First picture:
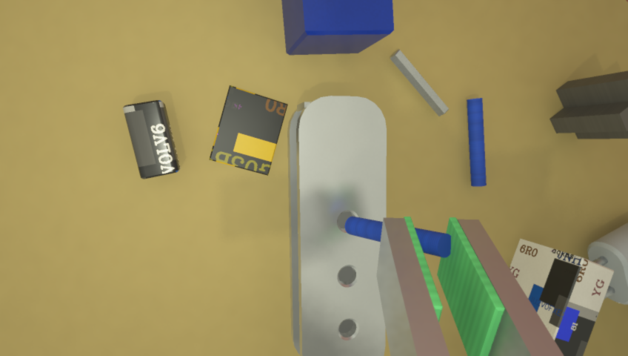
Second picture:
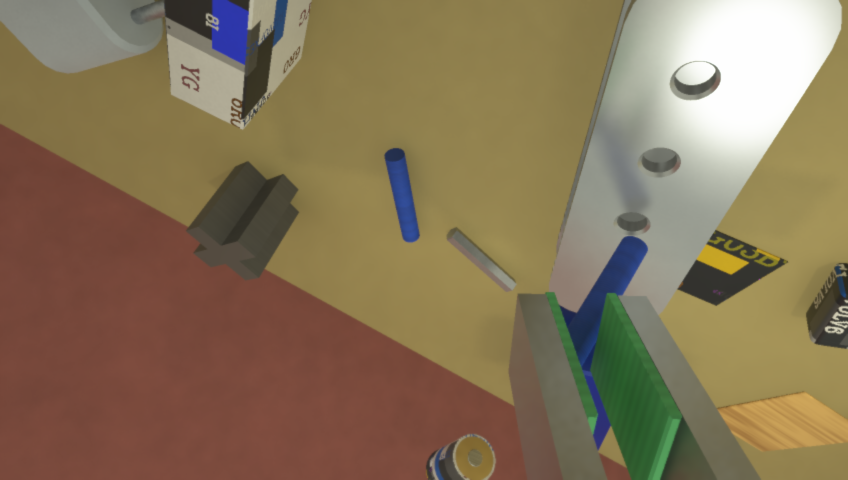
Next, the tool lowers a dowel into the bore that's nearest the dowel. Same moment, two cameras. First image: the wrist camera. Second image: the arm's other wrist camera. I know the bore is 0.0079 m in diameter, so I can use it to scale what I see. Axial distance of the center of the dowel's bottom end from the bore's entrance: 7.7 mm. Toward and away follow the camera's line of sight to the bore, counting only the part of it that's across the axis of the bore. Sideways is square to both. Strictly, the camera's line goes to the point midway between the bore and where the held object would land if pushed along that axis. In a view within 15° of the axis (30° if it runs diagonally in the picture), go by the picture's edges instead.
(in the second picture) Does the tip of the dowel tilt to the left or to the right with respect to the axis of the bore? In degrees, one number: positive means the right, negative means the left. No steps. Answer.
+19
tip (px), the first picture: (352, 225)
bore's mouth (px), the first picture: (348, 221)
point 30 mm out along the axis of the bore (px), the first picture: (379, 239)
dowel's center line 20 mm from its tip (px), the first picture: (388, 233)
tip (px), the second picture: (634, 245)
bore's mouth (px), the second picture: (631, 224)
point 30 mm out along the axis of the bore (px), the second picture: (624, 313)
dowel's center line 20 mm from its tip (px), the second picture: (602, 298)
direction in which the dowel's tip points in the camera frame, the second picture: [0.59, -0.66, 0.46]
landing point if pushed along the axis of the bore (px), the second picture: (636, 225)
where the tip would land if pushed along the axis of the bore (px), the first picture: (345, 221)

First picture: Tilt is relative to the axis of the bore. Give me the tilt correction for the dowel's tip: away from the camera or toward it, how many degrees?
Away from the camera, 15°

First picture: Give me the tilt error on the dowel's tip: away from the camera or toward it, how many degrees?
Toward the camera, 15°
